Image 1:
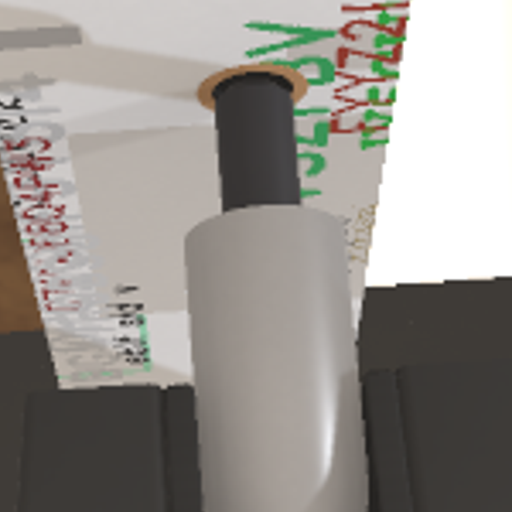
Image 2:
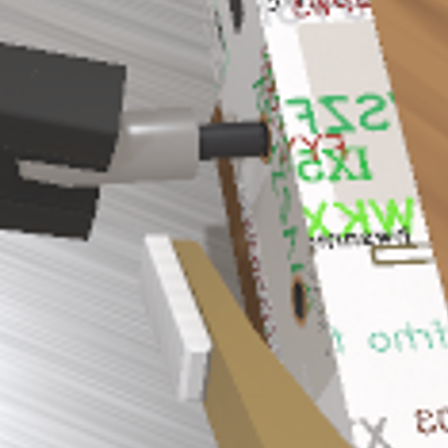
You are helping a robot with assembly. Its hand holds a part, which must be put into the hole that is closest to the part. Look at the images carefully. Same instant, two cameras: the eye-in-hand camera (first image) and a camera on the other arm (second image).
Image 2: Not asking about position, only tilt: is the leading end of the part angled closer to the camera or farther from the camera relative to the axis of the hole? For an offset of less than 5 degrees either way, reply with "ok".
ok
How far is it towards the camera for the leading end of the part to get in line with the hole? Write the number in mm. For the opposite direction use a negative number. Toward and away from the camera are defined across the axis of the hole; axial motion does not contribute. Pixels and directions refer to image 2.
0.0
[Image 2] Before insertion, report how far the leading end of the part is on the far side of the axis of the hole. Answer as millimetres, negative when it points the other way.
0.0
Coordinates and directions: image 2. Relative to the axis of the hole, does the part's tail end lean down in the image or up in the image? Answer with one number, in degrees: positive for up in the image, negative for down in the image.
0
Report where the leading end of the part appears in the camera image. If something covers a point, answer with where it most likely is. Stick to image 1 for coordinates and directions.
[252, 92]
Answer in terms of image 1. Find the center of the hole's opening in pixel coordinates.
[252, 90]
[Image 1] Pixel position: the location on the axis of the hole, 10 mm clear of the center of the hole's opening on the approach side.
[263, 222]
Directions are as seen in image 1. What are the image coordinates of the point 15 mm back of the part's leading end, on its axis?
[268, 292]
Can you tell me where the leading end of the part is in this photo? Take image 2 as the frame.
[263, 138]
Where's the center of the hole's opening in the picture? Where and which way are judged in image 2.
[264, 138]
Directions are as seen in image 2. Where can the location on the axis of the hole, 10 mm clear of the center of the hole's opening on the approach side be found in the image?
[198, 142]
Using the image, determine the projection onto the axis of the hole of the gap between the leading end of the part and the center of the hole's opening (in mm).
0.1
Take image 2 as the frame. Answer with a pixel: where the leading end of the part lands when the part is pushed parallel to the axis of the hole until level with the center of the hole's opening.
[264, 138]
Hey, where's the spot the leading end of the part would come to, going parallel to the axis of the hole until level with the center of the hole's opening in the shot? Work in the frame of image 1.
[252, 90]
